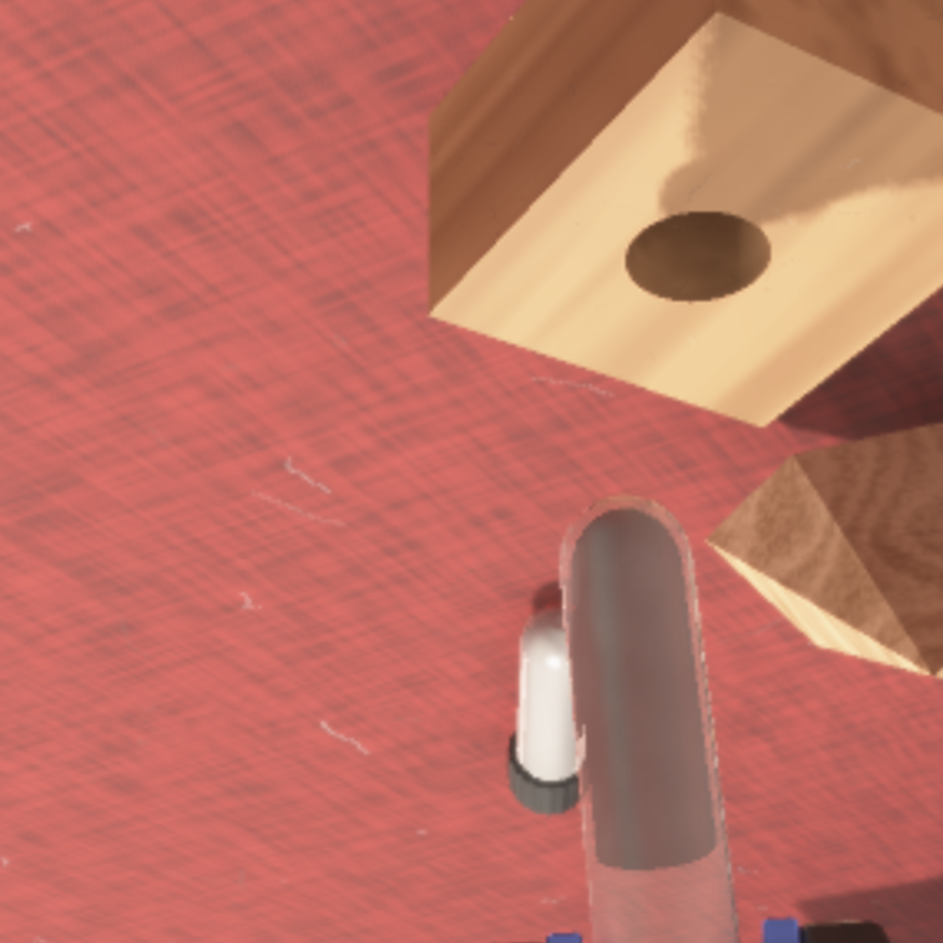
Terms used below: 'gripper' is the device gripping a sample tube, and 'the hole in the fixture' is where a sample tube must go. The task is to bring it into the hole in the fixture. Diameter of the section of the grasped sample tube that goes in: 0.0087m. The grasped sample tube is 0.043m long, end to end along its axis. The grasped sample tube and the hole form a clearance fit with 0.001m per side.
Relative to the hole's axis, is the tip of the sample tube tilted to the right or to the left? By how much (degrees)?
Left, 2°

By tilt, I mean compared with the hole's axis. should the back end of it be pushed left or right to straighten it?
left

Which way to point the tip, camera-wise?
Away from the camera.

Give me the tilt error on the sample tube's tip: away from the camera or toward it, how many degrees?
Toward the camera, 4°

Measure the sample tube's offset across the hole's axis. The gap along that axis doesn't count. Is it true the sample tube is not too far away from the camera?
Yes

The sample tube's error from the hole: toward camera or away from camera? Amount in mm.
Toward camera, 1.7 mm.

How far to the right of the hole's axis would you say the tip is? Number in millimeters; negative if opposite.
-6.8

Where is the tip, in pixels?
(619, 503)

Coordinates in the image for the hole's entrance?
(698, 257)

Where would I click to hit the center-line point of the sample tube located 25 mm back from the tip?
(658, 870)

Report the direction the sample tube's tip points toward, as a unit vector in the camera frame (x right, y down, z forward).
[-0.11, -0.86, 0.49]

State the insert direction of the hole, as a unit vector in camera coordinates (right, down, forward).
[-0.06, -0.83, 0.55]

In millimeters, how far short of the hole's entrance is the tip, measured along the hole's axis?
21.4 mm

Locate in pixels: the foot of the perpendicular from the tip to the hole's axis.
(721, 509)

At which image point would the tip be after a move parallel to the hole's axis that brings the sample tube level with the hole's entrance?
(604, 250)

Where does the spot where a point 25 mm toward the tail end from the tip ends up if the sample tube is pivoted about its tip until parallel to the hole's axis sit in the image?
(640, 863)
